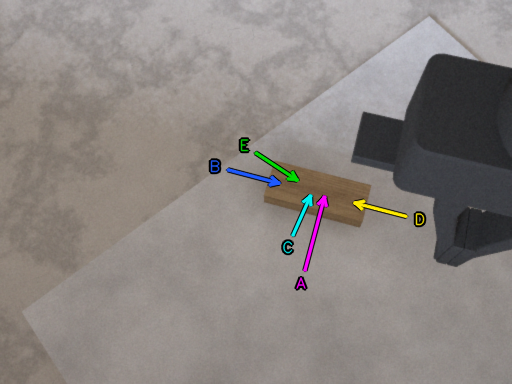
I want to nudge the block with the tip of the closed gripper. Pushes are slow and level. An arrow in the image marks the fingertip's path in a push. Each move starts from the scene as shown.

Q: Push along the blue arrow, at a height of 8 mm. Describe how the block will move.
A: It slides along with almost no turn.

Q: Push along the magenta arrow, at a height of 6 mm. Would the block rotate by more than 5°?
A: Yes
